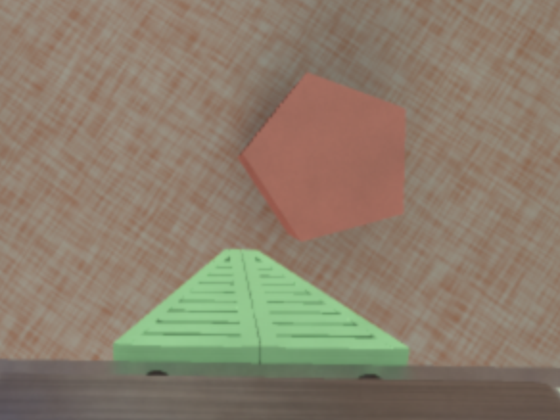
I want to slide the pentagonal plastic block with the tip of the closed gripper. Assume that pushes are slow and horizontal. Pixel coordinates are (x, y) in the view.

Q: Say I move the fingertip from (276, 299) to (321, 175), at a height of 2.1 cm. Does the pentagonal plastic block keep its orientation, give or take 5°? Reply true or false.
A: true

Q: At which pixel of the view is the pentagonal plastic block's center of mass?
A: (322, 159)
